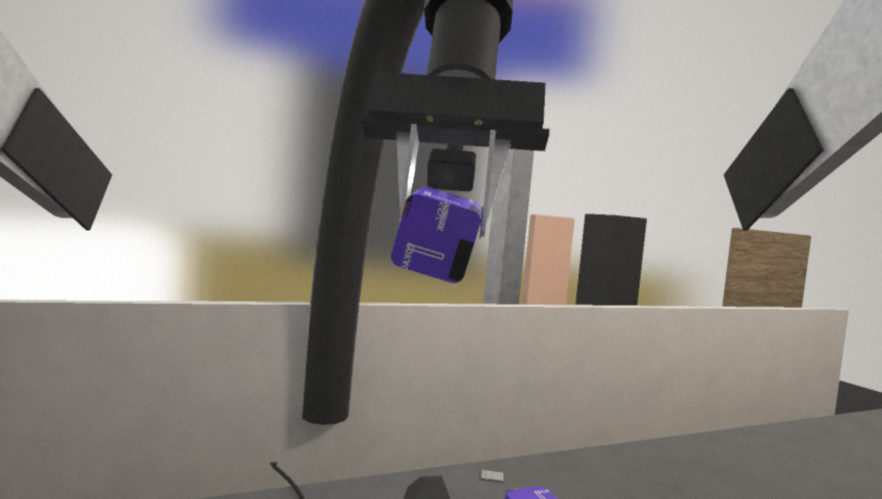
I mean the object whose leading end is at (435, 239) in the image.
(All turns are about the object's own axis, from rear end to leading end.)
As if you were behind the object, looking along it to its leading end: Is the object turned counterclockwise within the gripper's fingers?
yes
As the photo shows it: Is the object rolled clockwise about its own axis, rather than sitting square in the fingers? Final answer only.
yes
